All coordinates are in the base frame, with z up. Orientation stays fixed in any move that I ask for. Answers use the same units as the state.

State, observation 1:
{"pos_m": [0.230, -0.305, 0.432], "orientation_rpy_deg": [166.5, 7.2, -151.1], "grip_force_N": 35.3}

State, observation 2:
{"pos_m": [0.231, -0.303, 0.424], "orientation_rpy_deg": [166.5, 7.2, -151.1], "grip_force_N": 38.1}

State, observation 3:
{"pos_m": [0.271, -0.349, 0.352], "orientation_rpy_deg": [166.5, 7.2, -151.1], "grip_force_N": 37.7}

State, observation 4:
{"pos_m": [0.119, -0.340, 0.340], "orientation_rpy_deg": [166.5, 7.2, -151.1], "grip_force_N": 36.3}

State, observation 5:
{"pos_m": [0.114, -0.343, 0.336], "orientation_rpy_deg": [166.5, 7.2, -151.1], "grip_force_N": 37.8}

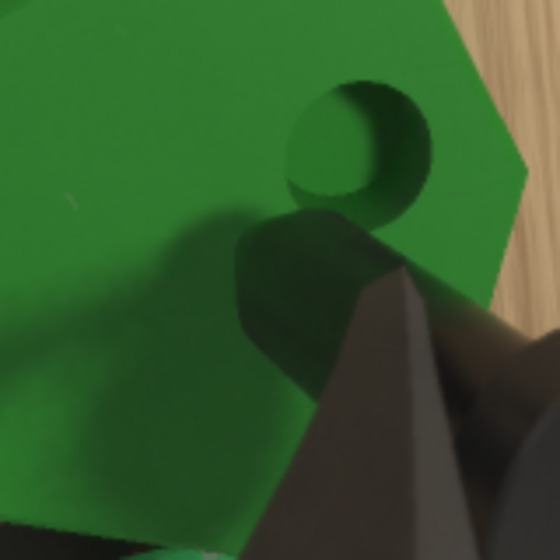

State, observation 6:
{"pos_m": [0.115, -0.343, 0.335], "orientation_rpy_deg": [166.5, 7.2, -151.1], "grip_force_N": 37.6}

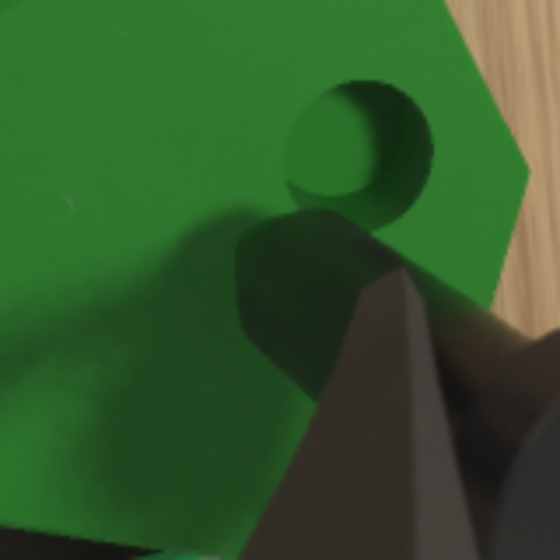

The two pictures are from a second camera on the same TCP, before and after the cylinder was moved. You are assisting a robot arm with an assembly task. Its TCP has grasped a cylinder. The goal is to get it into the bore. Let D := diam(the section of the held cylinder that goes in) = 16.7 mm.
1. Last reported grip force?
37.6 N

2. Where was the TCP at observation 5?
[0.114, -0.343, 0.336]

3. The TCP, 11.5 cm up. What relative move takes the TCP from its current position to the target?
[0.000, 0.000, 0.115]
